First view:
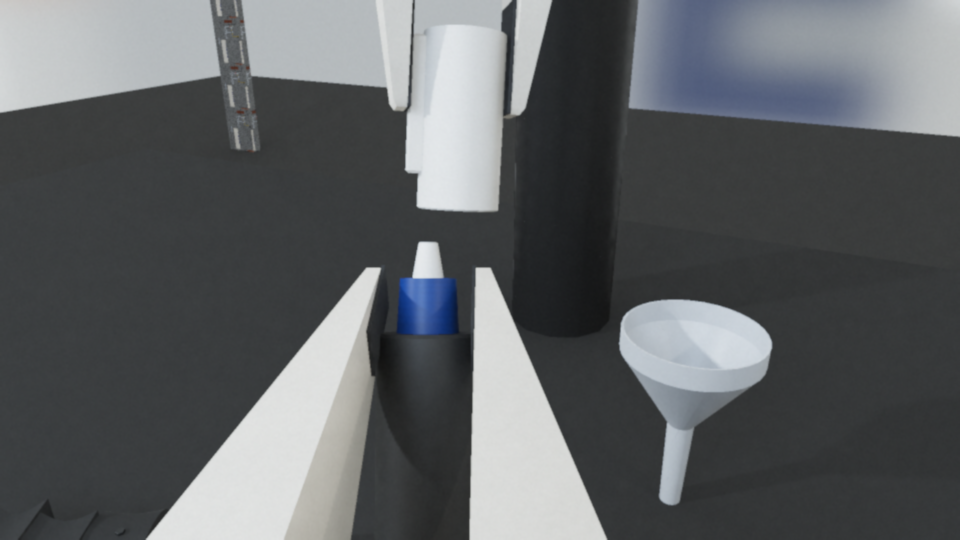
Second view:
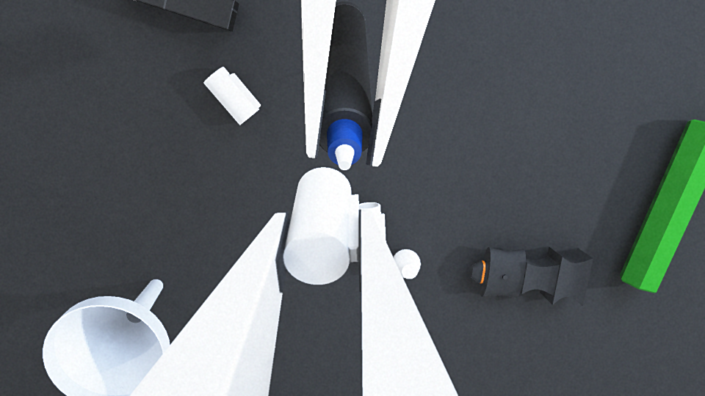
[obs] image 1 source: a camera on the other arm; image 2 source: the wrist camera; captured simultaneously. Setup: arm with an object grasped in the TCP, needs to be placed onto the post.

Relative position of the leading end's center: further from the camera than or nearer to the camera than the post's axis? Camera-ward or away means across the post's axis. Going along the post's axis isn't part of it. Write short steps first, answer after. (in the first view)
The first view: leading end at x=457, y=209, post at x=428, y=243
The second view: leading end at x=324, y=190, post at x=344, y=165
Let g be the gap along the axis, d the offset away from the first view's camera, and s the offset to the right in the first view
s ≈ 5.6 mm
In the first view it looks 6.6 mm out along the axis: 1.0 g - 0.09 d = 6.6
In the second view it looks 7.5 mm out along the axis: 0.6 g + 0.79 d - 0.08 s = 7.5
Solving: g = 7.0 mm, d = 4.7 mm
Answer: Further

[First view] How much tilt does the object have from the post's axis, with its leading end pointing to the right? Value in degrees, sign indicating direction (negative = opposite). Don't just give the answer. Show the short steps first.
Leading end at x=457, y=209
30 mm back along its center line: x=464, y=50
If it were straight, that would be at x=457, y=57
The difference has a component of 6.2 px to the right
At about 5.18 px/mm, that's 6.2 / 5.18 = 1.2 mm
Its back end leans asin(1.2 / 30) = 2° that way, so its leading end points to the left
Answer: -2

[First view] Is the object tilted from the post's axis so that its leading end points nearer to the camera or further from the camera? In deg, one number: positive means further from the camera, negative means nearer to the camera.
+10

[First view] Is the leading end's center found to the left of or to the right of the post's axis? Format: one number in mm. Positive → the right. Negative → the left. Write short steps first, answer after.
Leading end at x=457, y=209, post at x=428, y=243
Gap along the axis ≈ 7.0 mm
Pushed straight on, it lands at x=457, y=245
Its miss has a component of 29.2 px to the right
Scale that way ≈ 5.24 px/mm
Offset = 29.2 / 5.24 = 5.6 mm
Answer: +5.6

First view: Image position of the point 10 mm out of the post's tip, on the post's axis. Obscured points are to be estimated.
x=428, y=190

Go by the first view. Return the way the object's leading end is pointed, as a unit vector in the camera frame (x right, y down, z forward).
[-0.05, 0.99, 0.13]

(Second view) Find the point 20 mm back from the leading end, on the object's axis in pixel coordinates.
x=319, y=228

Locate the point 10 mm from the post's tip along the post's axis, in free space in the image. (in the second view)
x=344, y=186

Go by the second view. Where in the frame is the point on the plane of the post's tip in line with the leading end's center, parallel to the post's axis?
x=324, y=176
